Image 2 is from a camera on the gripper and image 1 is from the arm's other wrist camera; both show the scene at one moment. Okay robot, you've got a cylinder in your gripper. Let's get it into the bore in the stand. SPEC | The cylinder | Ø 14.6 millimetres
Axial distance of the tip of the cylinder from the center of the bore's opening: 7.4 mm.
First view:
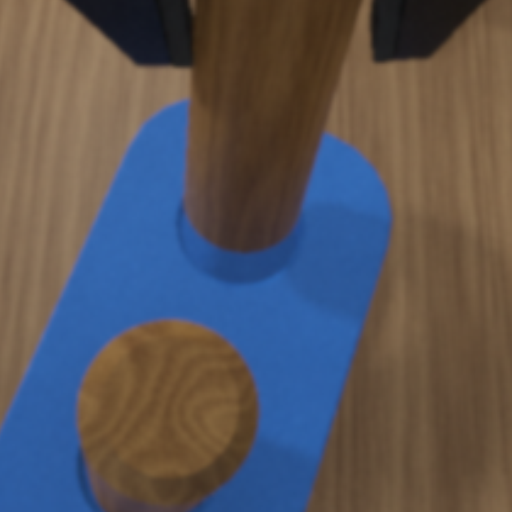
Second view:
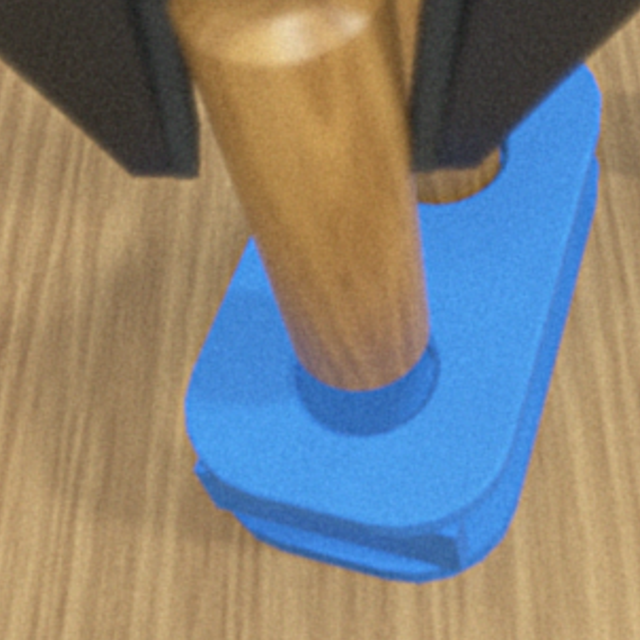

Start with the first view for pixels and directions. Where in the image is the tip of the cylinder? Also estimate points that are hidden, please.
(241, 205)

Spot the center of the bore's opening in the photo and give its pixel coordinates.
(241, 225)

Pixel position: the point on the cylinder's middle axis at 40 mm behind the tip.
(275, 6)

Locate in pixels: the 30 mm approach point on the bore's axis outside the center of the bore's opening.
(276, 133)

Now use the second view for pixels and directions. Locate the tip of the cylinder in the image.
(361, 333)

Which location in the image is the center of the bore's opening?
(363, 367)

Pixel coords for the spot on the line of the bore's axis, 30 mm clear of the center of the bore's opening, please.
(315, 204)

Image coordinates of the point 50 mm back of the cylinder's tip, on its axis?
(289, 28)

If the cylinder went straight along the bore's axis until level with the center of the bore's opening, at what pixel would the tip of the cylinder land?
(370, 367)

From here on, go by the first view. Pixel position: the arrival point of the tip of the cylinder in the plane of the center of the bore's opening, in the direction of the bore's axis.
(235, 224)

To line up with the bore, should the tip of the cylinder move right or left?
right

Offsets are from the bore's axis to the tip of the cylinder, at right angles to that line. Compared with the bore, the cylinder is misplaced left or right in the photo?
Left

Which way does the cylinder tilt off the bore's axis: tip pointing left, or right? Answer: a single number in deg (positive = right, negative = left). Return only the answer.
5

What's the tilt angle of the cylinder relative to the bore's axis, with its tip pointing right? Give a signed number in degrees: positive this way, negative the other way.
5

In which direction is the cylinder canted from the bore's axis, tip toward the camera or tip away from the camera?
toward

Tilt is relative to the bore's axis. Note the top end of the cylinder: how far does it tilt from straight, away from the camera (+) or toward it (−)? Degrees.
5°

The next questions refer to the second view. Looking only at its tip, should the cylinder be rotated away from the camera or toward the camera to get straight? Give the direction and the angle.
Toward the camera, 7°

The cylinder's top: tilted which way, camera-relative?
Toward the camera.
